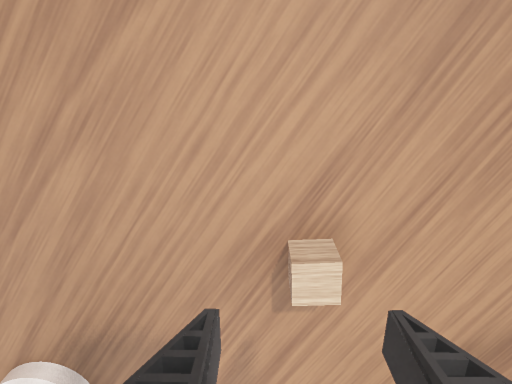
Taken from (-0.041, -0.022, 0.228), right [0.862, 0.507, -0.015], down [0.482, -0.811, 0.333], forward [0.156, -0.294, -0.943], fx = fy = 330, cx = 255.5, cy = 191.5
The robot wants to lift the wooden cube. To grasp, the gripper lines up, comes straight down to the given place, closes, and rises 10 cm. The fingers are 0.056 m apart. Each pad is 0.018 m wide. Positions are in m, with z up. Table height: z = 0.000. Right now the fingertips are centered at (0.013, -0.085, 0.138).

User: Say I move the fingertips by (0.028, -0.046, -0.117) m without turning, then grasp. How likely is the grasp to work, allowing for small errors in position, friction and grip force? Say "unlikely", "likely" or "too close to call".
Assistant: unlikely

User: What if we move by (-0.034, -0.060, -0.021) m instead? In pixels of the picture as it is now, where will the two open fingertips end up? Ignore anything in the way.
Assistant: (93, 356) and (220, 358)

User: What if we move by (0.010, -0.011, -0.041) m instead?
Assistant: (238, 292) and (356, 293)
